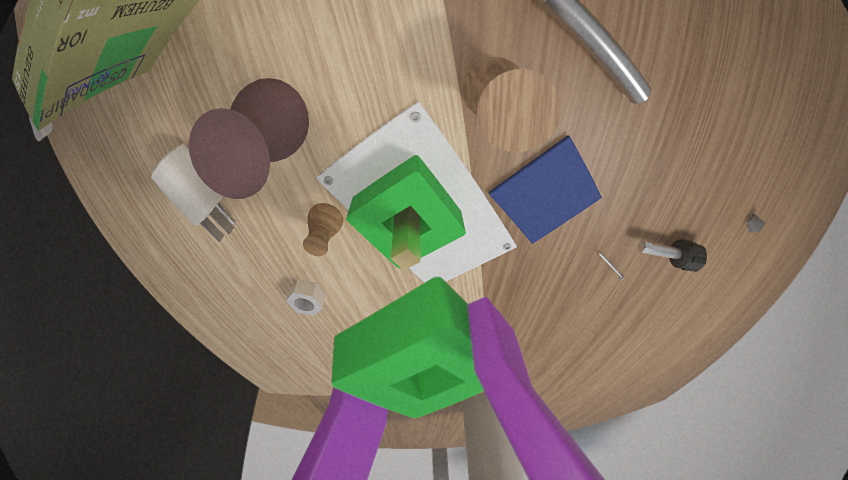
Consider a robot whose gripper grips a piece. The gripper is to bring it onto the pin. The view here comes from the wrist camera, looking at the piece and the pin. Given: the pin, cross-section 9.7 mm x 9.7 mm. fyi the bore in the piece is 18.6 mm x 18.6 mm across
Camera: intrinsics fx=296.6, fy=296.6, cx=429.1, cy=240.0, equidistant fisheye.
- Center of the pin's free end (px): [405, 260]
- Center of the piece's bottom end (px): [420, 338]
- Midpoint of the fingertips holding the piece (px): [422, 346]
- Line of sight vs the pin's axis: 45 deg
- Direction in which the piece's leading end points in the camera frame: [-0.15, -0.58, 0.80]
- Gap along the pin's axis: 0.0394 m
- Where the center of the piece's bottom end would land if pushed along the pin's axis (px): [419, 263]
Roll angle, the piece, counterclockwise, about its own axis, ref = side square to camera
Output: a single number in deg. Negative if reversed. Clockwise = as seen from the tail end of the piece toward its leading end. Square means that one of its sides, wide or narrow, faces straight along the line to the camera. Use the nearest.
30
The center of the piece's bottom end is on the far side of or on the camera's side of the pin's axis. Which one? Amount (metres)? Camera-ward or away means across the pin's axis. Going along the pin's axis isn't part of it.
0.0020 m to the far side
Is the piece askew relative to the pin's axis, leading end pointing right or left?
Left
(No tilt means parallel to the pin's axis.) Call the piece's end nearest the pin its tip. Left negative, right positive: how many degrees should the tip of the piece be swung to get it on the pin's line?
6°
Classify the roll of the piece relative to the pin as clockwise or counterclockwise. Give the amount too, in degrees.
0 deg
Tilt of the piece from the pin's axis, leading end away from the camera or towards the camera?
Away
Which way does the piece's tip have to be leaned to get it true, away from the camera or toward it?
Toward
